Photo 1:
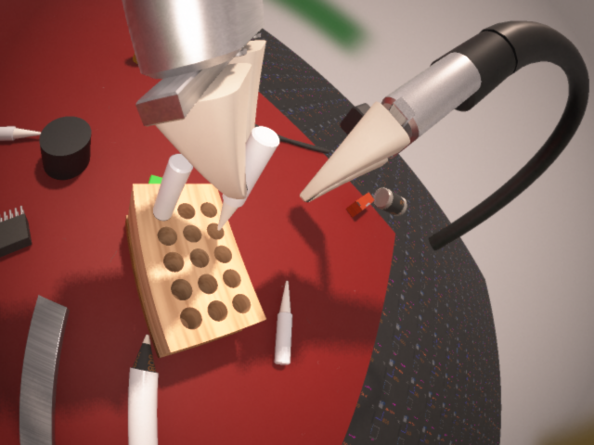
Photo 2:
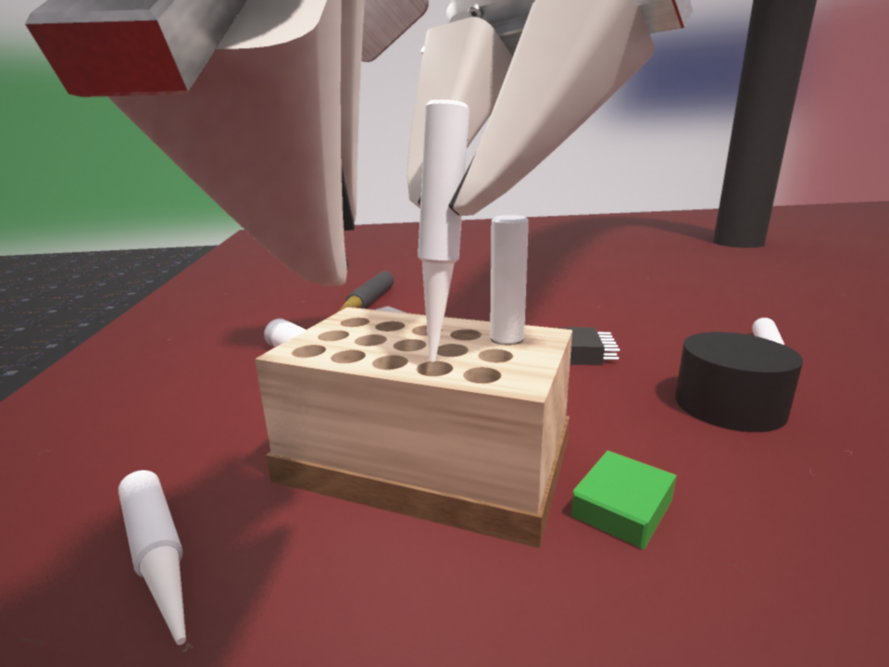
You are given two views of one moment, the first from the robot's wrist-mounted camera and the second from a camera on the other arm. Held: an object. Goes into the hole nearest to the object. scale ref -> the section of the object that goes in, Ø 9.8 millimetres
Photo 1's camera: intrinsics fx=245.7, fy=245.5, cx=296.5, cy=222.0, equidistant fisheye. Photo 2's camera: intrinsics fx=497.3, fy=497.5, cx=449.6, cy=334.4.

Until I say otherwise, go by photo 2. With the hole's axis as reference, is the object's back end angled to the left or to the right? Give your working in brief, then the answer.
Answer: Leading end at (432, 360)
50 mm back along its center line: (442, 197)
If it were straight, that would be at (426, 197)
The difference has a component of 15.8 px to the right
At about 3.49 px/mm, that's 15.8 / 3.49 = 4.5 mm
Its back end leans asin(4.5 / 50) = 5° that way, so its leading end points to the left
Answer: Right

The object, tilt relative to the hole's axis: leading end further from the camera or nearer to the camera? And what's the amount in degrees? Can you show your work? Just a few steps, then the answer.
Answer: If it were straight, the object would be seen about 66° from end-on
It's seen about 72° from end-on
Its back end leans 72 - 66 = 6° further from the camera, so its leading end points nearer to the camera
Answer: Nearer, 6°
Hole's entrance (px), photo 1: (215, 231)
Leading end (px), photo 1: (218, 229)
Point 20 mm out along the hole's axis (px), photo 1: (228, 214)
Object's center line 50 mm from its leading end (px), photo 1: (245, 175)
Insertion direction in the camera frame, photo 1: [-0.60, 0.50, 0.63]
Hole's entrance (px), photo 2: (434, 368)
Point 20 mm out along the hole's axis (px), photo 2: (432, 309)
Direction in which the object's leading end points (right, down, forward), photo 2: [-0.07, 0.97, 0.25]
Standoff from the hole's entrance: 3.1 mm
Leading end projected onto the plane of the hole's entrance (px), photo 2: (432, 369)
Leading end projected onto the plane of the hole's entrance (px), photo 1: (217, 231)

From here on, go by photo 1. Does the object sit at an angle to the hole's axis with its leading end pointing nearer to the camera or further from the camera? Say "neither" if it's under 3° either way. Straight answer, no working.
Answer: Further

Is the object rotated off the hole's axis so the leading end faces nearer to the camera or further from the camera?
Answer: Further
